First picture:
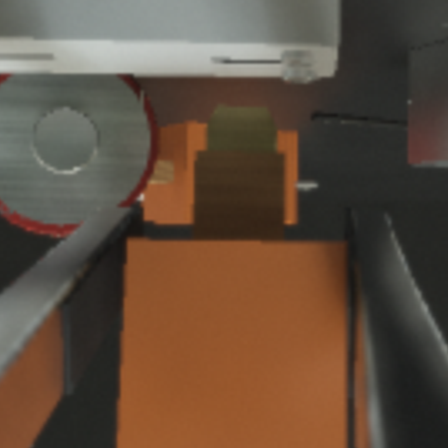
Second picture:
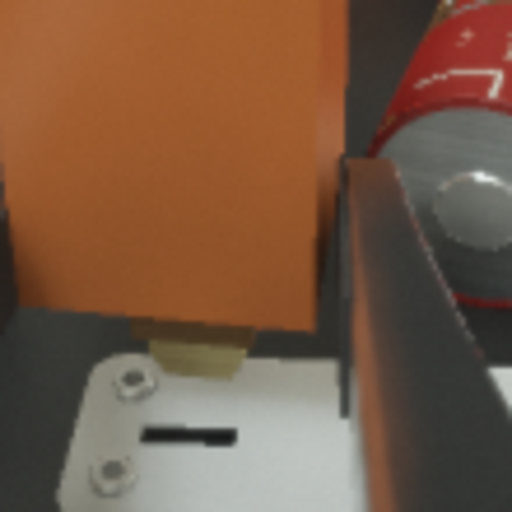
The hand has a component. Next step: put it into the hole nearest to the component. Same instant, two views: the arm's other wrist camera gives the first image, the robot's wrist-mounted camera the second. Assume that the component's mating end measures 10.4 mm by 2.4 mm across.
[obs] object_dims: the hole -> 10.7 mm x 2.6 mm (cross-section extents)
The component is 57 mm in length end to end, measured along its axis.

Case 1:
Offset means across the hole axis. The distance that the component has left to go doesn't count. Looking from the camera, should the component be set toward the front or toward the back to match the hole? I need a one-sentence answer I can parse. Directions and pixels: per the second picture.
It should be set toward the front.
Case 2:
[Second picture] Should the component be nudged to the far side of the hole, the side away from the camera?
No
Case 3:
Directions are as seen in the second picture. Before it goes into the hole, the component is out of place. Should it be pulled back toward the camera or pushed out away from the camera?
Pulled back
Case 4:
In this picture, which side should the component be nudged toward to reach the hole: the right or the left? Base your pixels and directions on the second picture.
It should be nudged toward the left.
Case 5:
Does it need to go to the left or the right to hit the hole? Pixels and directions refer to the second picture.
left
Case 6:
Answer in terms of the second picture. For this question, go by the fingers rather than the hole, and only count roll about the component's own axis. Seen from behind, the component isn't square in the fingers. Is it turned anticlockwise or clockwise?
clockwise
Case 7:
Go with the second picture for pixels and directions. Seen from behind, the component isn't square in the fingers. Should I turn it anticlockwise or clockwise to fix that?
anticlockwise
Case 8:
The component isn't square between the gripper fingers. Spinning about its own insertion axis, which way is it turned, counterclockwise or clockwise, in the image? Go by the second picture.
clockwise
